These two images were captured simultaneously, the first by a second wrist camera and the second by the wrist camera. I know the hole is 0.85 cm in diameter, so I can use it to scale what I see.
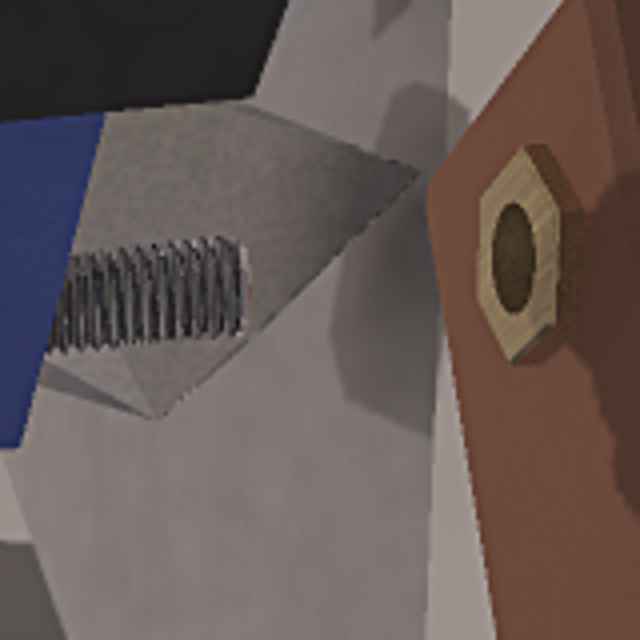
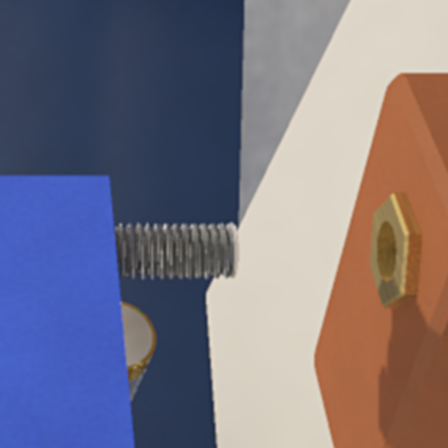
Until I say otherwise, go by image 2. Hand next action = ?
It's lined up and straight, so push it straight in.
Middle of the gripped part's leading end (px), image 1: (238, 286)
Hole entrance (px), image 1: (513, 258)
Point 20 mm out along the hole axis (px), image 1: (254, 284)
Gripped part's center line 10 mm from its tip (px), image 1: (108, 298)
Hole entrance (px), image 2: (386, 251)
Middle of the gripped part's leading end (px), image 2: (234, 251)
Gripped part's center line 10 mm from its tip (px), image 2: (162, 251)
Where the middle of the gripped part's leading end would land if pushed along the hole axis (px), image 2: (386, 251)
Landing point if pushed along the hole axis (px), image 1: (513, 258)
